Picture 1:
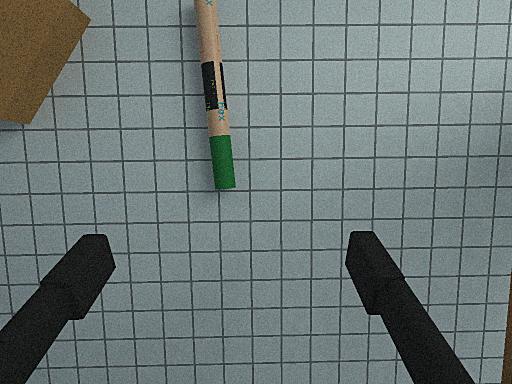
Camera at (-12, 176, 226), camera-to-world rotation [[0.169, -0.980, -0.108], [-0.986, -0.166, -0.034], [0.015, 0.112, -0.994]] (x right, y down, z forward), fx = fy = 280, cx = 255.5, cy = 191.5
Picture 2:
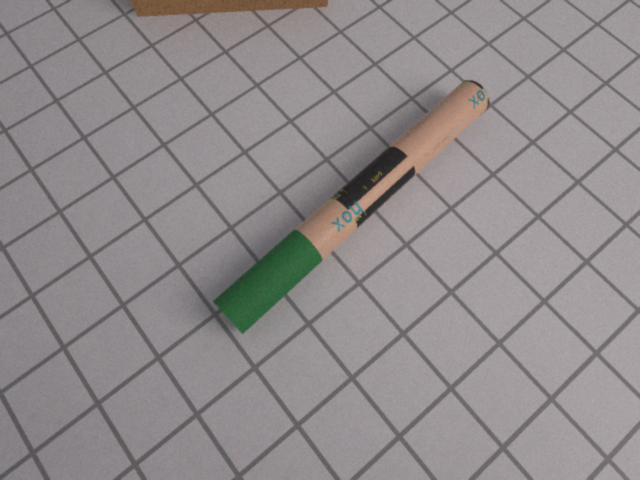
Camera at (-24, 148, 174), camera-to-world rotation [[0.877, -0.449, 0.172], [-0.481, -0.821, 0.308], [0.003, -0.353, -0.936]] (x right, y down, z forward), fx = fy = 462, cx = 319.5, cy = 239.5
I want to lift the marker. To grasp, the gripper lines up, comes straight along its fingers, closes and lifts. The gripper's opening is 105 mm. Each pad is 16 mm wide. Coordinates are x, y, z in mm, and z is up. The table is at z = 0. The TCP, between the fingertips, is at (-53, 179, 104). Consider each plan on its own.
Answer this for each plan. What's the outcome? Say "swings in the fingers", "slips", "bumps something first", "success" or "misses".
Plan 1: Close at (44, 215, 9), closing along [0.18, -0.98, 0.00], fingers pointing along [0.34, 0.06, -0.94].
success
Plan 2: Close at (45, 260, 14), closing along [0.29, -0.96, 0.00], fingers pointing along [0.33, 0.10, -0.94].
slips
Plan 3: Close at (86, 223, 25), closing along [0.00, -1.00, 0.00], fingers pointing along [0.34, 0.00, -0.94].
misses
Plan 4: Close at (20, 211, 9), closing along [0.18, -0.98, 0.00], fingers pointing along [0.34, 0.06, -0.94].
success
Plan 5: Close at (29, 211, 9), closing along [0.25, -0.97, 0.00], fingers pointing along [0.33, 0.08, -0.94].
success
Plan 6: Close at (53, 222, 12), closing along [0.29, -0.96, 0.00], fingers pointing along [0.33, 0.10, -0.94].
success
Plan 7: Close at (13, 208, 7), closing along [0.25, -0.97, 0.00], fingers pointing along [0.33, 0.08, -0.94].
success
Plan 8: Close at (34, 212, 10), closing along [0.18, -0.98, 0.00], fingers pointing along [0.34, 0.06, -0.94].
success
